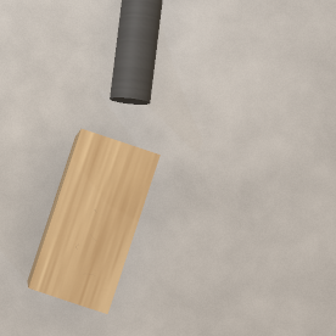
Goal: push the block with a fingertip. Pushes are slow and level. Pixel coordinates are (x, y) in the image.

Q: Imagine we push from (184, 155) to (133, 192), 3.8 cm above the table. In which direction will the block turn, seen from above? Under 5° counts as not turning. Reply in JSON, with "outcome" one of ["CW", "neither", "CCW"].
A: {"outcome": "CCW"}
